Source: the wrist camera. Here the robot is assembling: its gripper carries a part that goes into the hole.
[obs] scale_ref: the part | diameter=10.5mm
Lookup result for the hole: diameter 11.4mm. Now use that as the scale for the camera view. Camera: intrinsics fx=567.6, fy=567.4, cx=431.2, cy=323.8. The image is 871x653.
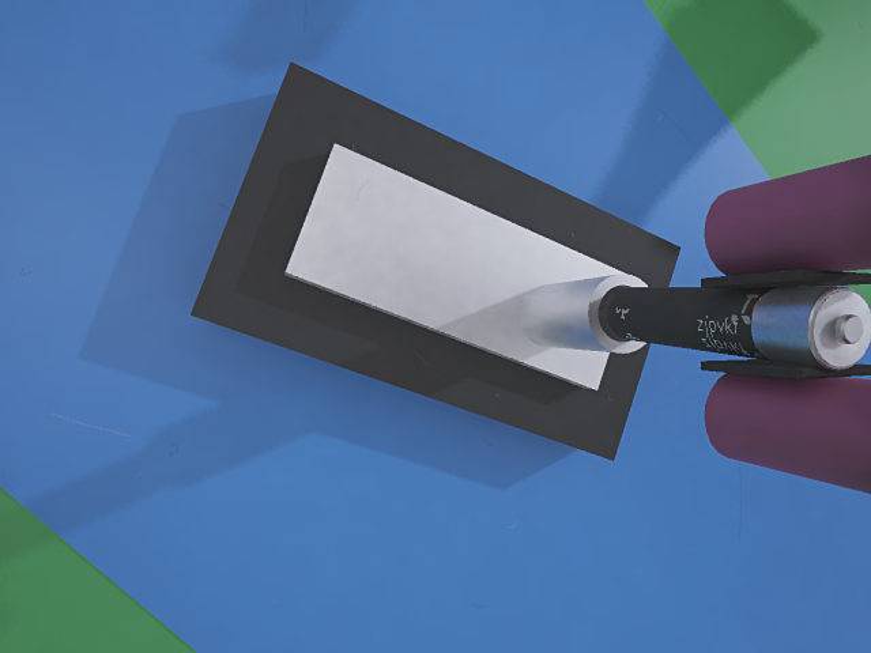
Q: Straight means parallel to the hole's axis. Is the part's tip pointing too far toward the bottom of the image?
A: No

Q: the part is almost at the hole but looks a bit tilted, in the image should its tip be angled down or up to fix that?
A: its tip should be angled down.

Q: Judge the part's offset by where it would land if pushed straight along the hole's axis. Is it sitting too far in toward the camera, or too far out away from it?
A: Too far out away from it

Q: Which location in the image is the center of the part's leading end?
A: (629, 313)

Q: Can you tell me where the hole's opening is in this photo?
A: (623, 313)

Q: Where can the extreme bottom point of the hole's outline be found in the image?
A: (624, 342)

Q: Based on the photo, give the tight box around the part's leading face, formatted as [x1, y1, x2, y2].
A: [607, 288, 651, 338]

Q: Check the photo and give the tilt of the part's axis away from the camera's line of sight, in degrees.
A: 34.9°

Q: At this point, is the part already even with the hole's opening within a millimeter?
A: Yes

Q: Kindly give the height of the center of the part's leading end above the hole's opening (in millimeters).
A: 0 mm

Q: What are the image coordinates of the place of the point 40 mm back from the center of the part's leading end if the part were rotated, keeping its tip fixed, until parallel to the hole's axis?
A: (814, 308)

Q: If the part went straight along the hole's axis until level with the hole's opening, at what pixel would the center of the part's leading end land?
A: (628, 313)

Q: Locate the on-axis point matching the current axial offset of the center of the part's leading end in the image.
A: (624, 313)
